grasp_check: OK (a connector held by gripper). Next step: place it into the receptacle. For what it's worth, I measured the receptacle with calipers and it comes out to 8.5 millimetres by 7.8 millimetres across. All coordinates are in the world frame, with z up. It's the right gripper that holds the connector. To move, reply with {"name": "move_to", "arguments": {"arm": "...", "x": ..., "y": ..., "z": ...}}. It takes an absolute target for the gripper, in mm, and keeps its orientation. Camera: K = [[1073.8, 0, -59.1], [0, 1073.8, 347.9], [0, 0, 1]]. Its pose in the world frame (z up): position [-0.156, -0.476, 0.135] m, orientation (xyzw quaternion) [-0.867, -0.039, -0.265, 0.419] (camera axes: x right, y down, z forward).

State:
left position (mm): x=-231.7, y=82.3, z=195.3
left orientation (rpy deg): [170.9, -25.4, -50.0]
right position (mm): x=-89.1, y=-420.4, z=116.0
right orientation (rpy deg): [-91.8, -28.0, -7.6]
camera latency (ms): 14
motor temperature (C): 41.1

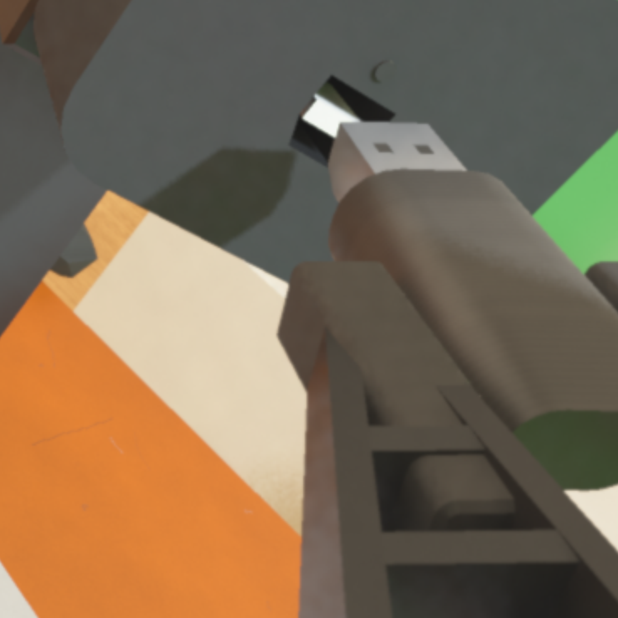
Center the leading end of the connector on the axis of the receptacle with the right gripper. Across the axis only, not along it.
{"name": "move_to", "arguments": {"arm": "right", "x": -88.9, "y": -420.4, "z": 115.1}}
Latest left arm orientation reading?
[170.9, -25.4, -50.0]
